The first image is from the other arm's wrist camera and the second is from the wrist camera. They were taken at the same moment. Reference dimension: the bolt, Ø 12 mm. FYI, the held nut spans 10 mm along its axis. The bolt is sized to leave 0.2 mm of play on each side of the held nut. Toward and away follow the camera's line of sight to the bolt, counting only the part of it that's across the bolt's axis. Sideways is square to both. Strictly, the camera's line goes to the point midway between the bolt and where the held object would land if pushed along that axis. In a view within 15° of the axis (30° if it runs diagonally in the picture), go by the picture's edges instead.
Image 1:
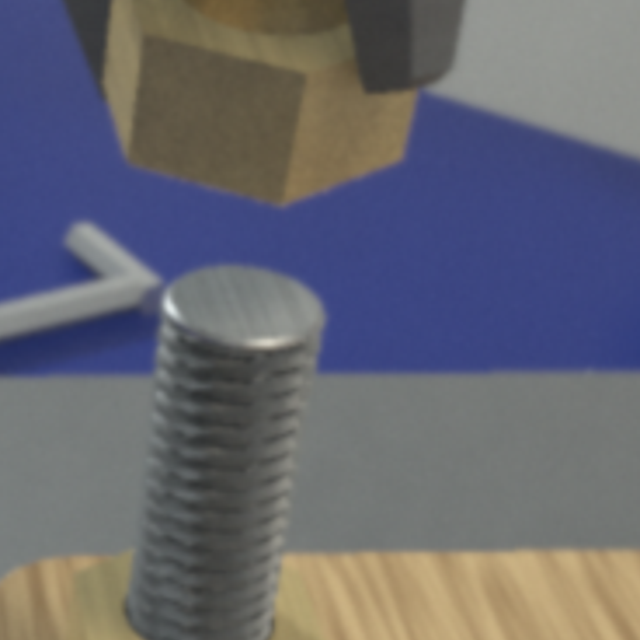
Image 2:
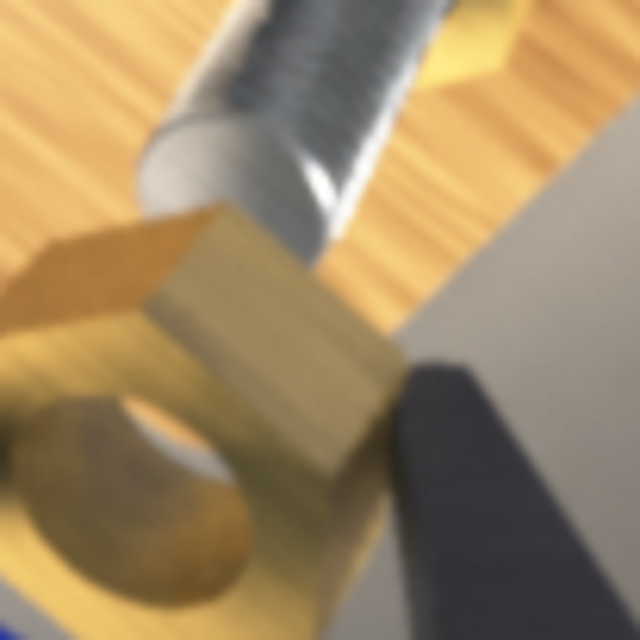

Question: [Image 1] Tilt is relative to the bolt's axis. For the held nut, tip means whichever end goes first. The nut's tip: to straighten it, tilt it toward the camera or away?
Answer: Toward, by 6°.
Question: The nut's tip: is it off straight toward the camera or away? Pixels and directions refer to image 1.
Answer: Away, by 6°.
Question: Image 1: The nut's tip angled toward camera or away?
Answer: away
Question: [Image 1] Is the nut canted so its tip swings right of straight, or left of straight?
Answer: Left
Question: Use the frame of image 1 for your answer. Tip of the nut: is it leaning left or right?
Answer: Left.
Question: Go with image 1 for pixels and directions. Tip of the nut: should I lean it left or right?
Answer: Right.
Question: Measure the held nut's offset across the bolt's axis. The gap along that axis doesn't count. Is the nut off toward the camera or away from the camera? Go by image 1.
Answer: away from the camera
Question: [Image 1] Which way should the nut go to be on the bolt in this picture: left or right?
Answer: right
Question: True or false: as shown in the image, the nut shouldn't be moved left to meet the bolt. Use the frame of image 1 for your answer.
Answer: True
